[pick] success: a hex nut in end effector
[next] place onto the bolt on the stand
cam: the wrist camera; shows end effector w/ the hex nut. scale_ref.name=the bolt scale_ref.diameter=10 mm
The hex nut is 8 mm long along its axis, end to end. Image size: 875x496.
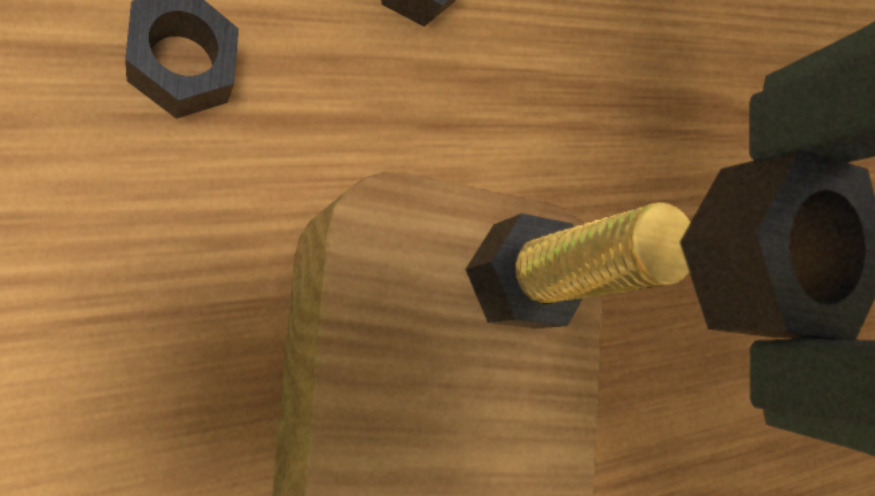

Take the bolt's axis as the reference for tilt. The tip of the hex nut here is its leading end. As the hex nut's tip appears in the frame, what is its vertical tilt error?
Tip tilted up
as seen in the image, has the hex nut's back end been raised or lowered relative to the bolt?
it's been lowered.
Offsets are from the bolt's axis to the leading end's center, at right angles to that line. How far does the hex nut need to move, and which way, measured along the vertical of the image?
3 mm toward the top
